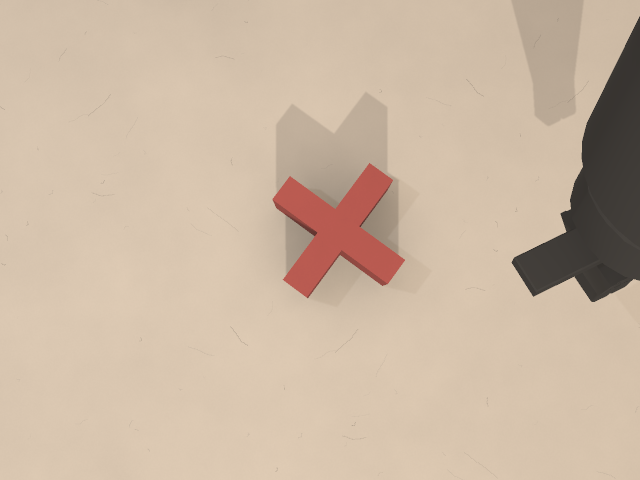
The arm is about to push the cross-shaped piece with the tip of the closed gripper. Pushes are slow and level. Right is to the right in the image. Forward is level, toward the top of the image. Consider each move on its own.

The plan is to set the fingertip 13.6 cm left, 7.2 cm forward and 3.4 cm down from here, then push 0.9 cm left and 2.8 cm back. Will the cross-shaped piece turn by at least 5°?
Yes

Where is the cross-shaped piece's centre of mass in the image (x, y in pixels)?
(337, 232)

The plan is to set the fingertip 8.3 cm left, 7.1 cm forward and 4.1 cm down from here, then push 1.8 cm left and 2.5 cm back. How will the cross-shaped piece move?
It slides along with almost no turn.

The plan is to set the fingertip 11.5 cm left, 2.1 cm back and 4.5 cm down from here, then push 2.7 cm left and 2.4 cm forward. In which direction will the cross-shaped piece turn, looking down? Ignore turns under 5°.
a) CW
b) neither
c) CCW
a
